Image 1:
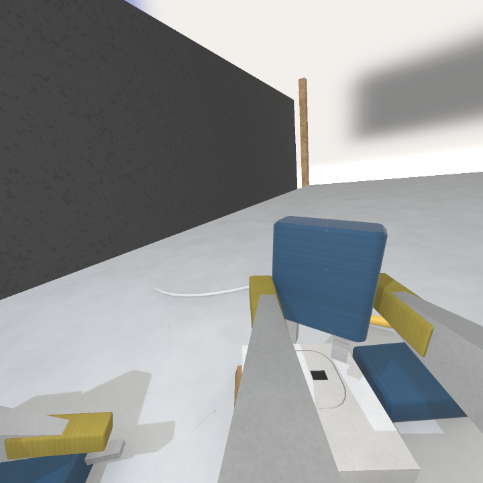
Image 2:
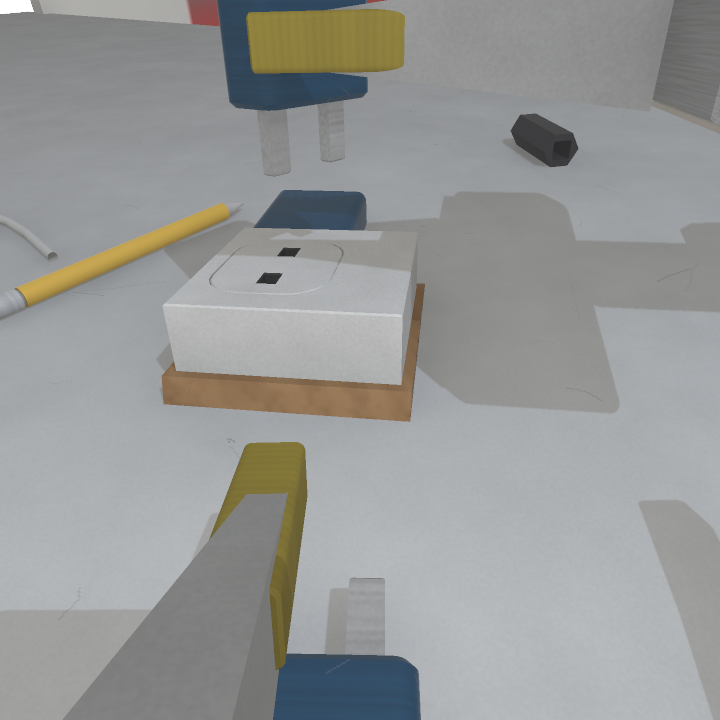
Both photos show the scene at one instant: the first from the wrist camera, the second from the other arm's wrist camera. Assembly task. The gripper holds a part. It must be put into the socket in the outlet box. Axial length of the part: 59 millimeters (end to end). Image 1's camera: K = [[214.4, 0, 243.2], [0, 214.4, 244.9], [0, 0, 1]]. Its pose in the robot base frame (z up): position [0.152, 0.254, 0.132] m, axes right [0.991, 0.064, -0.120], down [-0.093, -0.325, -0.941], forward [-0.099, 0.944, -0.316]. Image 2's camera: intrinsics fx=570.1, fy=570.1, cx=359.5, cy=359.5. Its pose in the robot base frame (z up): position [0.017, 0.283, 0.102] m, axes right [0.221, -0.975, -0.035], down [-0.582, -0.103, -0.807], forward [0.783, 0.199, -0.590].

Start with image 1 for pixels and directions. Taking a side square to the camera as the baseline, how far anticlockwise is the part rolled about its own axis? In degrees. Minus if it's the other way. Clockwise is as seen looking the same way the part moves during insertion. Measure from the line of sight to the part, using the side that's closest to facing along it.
-9

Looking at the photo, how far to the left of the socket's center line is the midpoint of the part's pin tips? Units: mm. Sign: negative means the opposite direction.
-5

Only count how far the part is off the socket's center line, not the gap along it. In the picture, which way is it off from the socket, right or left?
right

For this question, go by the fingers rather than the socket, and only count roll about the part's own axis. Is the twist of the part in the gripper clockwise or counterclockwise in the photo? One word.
clockwise

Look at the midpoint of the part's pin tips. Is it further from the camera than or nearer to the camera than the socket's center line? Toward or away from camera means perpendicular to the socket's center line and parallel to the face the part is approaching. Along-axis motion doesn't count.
nearer

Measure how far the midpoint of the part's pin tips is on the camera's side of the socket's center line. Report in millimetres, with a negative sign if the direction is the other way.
8

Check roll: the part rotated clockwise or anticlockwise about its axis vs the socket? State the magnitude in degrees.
clockwise, 31°

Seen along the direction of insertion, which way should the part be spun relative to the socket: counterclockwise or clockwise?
It should be spun counterclockwise.
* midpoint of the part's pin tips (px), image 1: (313, 348)
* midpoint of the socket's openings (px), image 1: (298, 375)
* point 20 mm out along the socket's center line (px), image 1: (301, 346)
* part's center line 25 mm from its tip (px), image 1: (318, 301)
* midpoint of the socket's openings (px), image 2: (279, 264)
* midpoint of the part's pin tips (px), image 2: (306, 166)
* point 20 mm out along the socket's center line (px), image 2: (273, 197)
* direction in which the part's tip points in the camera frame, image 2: [0.02, 0.86, 0.50]
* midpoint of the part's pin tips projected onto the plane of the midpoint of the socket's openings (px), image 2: (312, 262)
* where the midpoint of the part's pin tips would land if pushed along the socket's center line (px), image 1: (308, 392)
